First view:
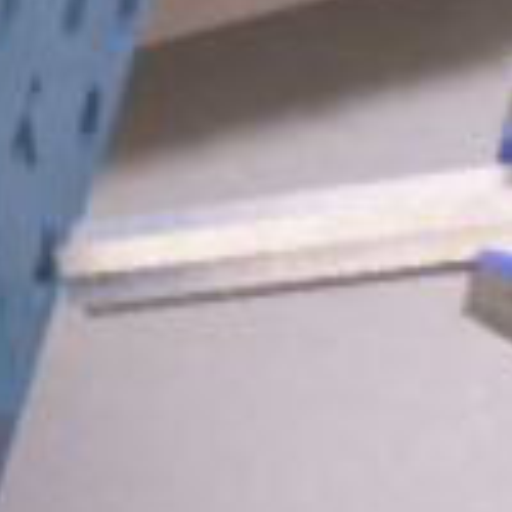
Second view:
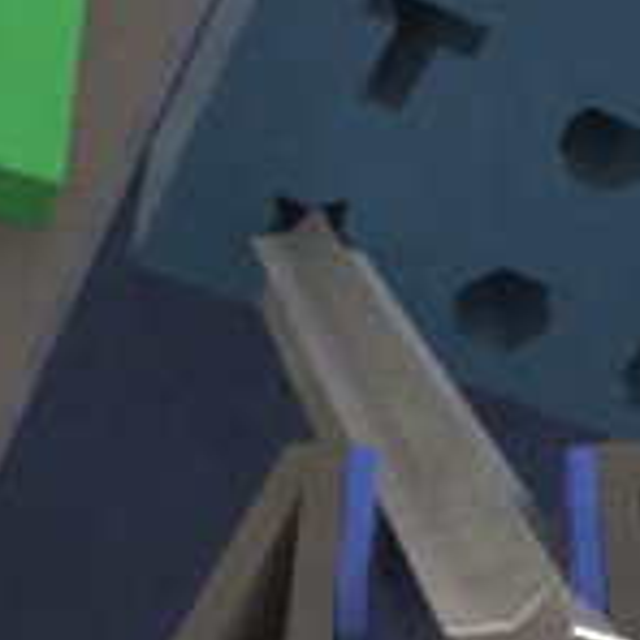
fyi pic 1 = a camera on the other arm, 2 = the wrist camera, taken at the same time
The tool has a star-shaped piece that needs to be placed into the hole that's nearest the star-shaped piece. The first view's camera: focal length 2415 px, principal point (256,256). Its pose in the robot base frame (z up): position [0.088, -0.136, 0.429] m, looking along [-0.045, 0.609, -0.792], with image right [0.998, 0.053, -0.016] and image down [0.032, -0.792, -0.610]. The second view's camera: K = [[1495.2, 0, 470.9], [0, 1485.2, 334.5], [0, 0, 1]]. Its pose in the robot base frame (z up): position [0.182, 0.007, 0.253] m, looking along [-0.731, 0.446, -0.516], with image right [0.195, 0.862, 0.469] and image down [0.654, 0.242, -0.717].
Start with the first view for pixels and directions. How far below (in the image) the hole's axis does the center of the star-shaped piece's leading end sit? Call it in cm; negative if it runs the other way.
0.06
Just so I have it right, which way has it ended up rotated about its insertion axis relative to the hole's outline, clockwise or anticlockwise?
Anticlockwise
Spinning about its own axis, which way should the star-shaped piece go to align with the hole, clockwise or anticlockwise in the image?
It should go clockwise.
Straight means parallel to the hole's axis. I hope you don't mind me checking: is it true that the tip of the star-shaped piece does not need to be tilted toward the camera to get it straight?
No
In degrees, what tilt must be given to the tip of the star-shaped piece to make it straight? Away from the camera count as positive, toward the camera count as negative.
-13°
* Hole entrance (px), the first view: (45,264)
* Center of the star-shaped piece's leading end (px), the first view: (73,273)
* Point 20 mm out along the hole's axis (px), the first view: (185,285)
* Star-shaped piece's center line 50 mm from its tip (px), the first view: (417,229)
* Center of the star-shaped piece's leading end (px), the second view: (303,262)
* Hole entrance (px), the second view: (307,236)
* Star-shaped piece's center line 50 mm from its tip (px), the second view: (409,451)
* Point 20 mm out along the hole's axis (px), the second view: (303,341)
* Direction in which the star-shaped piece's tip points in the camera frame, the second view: [-0.28, -0.37, 0.89]
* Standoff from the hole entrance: 0.40 cm
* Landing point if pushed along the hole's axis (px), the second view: (303,242)
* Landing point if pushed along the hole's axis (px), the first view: (45,269)
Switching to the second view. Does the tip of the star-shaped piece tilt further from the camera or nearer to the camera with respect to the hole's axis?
Further
